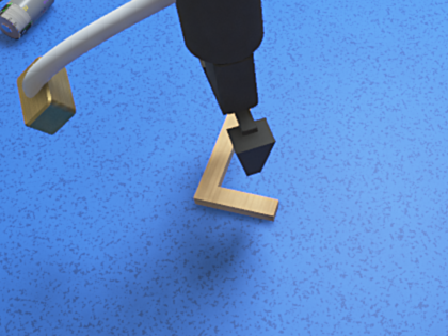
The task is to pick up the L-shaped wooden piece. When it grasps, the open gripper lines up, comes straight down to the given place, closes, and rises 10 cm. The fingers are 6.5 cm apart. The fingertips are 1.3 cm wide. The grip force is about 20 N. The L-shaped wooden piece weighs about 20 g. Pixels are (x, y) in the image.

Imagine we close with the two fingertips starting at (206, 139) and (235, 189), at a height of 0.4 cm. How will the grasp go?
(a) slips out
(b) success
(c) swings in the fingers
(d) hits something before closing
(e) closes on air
d
